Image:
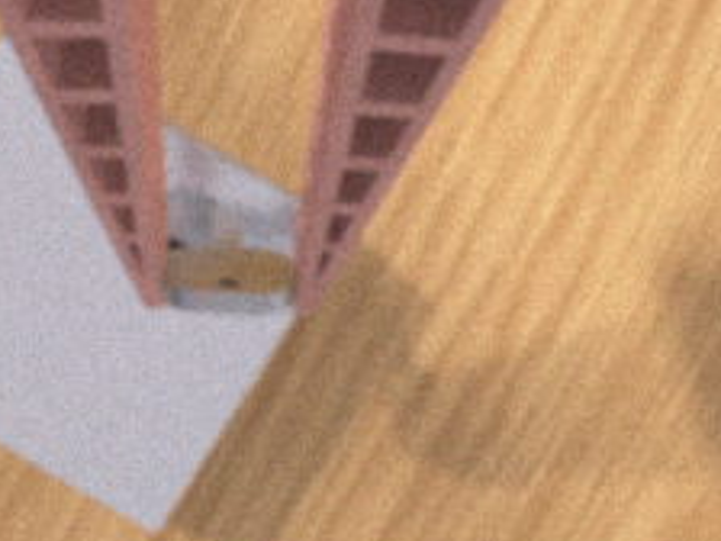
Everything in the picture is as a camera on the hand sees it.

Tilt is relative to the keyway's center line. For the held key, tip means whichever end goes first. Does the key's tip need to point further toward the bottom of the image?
Yes
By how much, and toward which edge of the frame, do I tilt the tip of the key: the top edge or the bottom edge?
11° toward the bottom edge
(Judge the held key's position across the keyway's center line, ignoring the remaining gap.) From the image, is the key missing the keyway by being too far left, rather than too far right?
No
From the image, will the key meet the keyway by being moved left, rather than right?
Yes
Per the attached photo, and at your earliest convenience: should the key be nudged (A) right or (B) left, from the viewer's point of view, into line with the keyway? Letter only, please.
B
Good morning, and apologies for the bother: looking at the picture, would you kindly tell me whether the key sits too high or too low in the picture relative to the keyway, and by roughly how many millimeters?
Too high, by 10.0 mm
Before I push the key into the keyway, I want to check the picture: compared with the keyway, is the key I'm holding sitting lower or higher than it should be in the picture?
higher
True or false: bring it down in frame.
True
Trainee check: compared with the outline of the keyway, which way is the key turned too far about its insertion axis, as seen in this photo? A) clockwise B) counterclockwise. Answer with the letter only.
B
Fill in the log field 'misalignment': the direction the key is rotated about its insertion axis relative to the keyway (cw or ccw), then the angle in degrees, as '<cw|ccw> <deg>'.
ccw 28
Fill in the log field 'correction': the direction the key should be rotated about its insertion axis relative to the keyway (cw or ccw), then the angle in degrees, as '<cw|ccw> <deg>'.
cw 28
